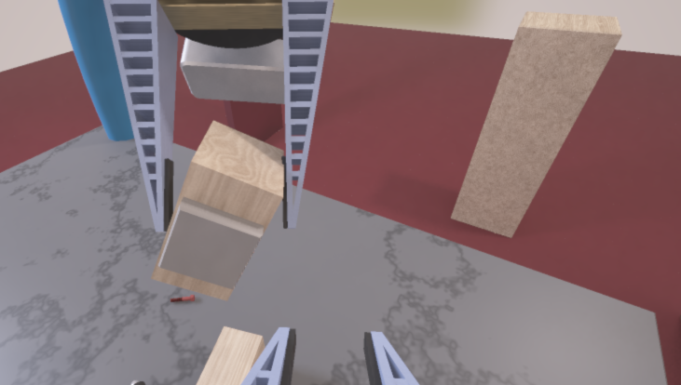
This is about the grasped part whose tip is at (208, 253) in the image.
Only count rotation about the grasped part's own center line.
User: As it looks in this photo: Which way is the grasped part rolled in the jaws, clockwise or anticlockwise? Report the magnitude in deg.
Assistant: 26.1 degrees clockwise
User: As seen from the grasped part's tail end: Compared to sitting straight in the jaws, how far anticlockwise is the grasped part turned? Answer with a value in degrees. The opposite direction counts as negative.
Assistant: 26.1
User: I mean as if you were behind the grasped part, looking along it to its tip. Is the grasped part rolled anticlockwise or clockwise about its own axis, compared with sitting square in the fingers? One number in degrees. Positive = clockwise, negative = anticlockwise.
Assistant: -26.1
